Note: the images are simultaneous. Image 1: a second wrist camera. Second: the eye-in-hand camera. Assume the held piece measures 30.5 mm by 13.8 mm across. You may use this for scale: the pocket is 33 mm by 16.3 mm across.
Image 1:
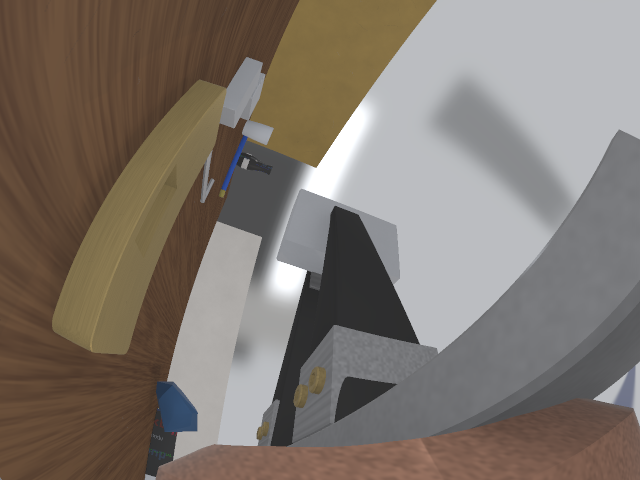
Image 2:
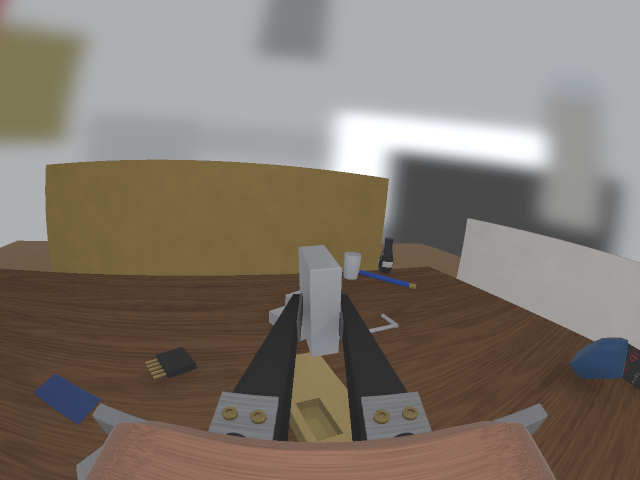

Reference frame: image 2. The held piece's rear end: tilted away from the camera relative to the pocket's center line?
No
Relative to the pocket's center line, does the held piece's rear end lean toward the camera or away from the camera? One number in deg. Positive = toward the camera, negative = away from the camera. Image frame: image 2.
7
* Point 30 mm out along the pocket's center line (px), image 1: x=232, y=237
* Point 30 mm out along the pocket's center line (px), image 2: x=322, y=383
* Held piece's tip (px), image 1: x=288, y=222
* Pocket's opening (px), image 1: x=158, y=210
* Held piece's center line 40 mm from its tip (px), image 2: x=318, y=272
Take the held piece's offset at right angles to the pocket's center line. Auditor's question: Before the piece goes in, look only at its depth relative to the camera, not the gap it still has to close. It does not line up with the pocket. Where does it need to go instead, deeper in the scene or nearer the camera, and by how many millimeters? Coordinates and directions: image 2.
Nearer the camera, 15.7 mm
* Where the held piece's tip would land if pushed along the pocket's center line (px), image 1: x=176, y=181
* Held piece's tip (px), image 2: x=318, y=337
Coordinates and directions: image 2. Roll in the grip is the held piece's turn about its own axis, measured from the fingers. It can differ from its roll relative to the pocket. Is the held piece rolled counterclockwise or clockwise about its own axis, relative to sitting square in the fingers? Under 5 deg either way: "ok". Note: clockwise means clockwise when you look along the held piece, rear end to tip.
Counterclockwise
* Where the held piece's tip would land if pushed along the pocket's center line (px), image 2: x=311, y=399
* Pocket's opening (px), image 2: x=318, y=418
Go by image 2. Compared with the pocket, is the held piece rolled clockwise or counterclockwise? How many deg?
Clockwise, 11 deg
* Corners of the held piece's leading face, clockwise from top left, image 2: x=302, y=324, x=323, y=321, x=336, y=352, x=312, y=356
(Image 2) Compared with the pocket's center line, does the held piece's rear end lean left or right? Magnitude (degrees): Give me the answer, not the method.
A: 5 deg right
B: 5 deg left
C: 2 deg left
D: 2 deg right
B
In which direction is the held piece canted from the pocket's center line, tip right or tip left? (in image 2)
Right
